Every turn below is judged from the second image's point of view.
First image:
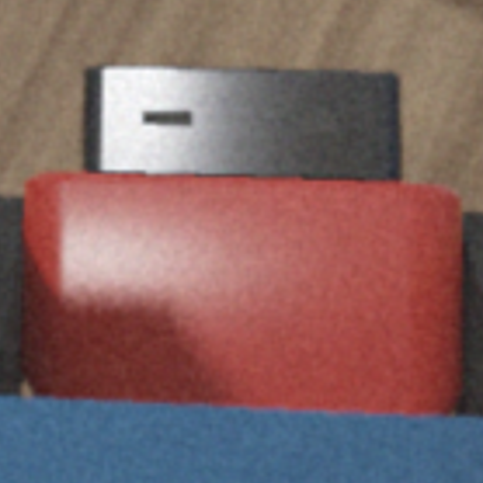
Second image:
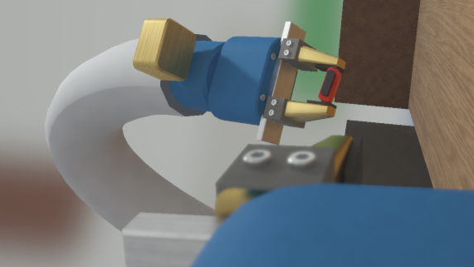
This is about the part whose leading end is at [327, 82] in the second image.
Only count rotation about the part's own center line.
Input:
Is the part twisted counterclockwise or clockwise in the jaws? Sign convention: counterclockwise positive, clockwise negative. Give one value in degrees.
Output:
-7
